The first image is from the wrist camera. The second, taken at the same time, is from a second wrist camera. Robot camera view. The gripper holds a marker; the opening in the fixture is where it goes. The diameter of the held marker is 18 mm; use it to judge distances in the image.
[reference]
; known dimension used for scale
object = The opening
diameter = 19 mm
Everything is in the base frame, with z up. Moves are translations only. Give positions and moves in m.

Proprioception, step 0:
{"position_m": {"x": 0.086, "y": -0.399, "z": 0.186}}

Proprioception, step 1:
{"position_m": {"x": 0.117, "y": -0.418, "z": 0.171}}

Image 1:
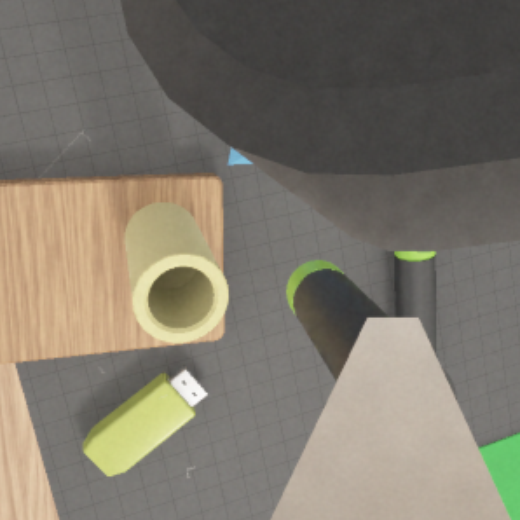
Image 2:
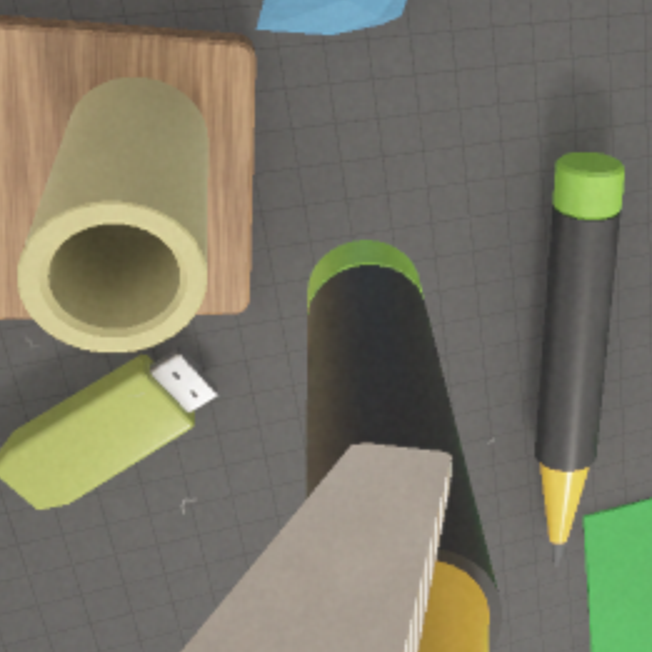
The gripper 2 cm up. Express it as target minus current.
{"x": 0.000, "y": 0.000, "z": 0.020}
